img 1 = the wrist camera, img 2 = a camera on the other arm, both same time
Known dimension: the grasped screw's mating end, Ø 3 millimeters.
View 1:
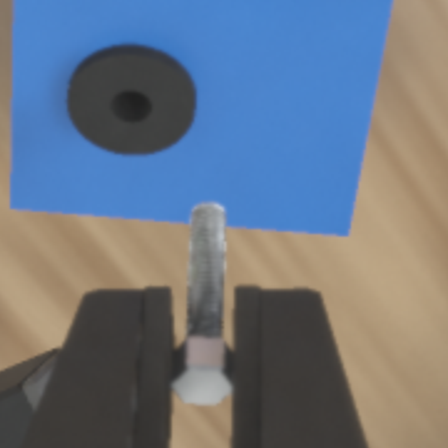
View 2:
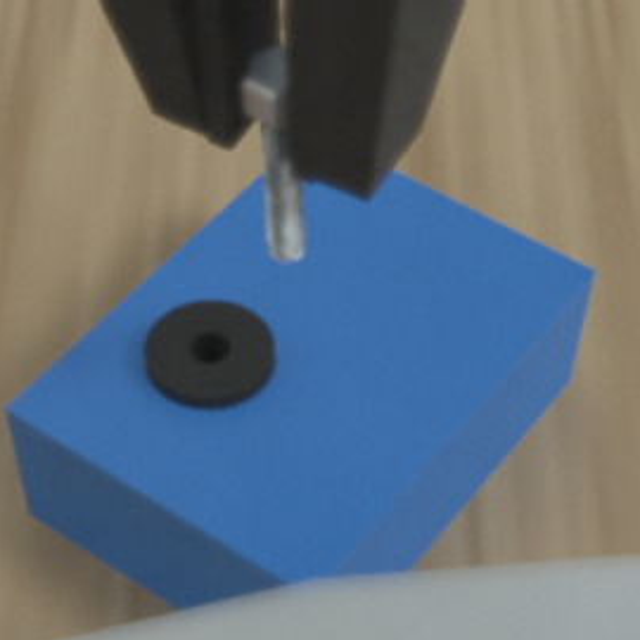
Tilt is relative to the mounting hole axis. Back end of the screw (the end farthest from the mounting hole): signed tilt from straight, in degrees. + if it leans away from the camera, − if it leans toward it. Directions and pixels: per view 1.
4.0°
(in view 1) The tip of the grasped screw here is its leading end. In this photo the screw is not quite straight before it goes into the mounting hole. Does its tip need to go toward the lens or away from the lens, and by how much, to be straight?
Away from the lens, 4.0°
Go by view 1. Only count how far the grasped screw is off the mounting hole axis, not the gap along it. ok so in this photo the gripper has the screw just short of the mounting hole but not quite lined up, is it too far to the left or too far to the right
too far to the right
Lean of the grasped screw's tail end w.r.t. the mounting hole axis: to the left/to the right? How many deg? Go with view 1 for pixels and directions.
0.6 degrees right
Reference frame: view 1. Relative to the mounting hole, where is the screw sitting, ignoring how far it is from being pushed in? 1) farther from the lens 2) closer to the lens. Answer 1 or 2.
2
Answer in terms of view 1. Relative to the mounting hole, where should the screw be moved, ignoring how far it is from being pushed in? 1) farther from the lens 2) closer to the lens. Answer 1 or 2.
1
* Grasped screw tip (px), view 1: (208, 213)
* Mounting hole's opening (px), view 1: (131, 106)
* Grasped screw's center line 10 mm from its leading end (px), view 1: (205, 304)
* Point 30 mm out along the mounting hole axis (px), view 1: (105, 348)
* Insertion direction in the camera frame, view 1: [-0.01, -0.63, 0.78]
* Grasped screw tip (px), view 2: (286, 249)
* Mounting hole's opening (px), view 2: (209, 347)
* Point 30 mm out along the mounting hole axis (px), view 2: (193, 67)
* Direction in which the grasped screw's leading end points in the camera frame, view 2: [0.02, 0.49, 0.87]
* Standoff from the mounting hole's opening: 15.2 mm
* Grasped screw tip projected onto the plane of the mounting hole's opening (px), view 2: (285, 375)
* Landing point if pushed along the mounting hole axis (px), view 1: (213, 101)
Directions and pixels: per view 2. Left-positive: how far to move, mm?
6.7 mm
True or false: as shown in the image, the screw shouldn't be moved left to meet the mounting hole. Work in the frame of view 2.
False
